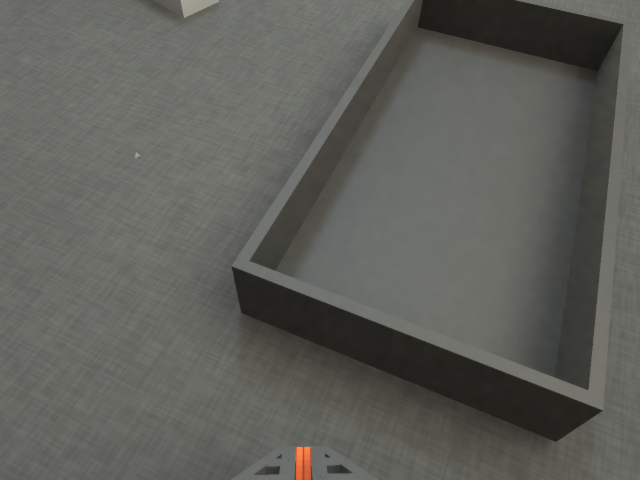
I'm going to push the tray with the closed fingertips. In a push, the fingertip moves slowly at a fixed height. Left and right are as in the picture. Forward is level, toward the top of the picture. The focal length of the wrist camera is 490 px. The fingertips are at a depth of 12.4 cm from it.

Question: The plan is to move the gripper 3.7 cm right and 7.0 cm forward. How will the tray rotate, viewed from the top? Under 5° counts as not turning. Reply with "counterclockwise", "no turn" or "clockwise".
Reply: no turn
